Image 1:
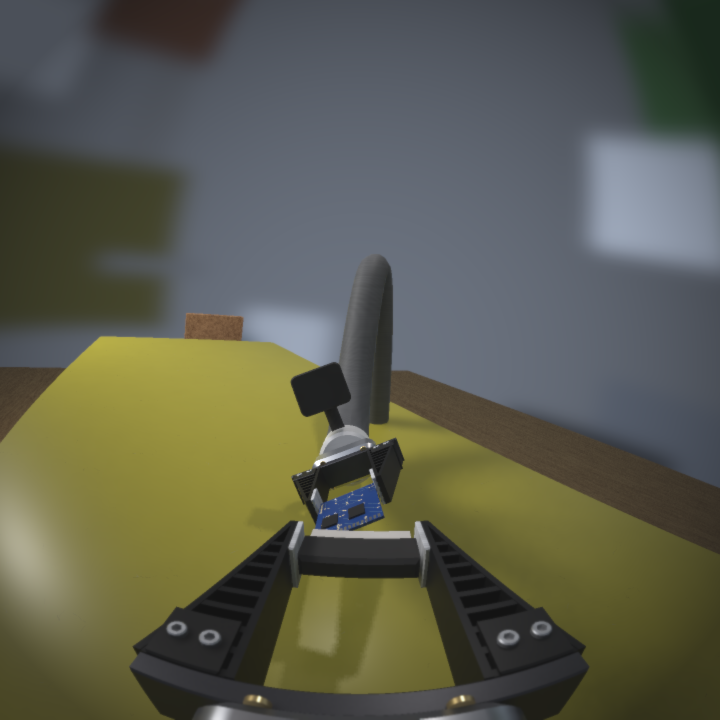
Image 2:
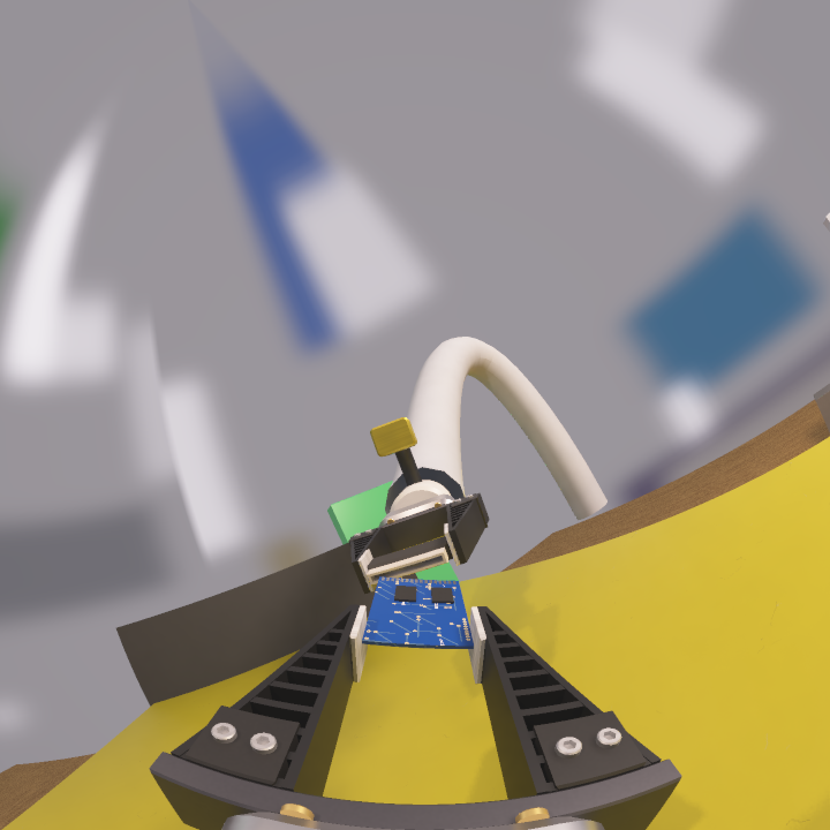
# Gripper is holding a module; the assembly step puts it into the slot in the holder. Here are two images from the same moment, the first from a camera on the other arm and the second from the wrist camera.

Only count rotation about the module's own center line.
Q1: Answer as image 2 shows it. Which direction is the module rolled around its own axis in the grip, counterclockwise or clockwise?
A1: clockwise

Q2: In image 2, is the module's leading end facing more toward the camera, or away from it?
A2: away

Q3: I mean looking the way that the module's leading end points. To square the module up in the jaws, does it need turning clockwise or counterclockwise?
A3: counterclockwise

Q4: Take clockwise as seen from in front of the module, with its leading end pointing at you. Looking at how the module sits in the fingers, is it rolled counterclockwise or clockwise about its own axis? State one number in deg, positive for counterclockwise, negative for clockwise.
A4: 3
